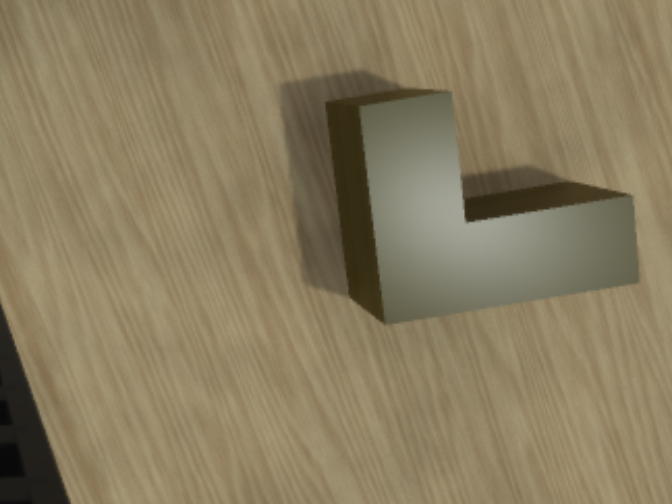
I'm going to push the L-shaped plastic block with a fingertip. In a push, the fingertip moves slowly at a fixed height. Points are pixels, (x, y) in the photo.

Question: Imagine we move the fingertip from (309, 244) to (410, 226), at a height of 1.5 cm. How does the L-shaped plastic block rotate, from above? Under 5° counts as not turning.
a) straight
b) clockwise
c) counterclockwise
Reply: a
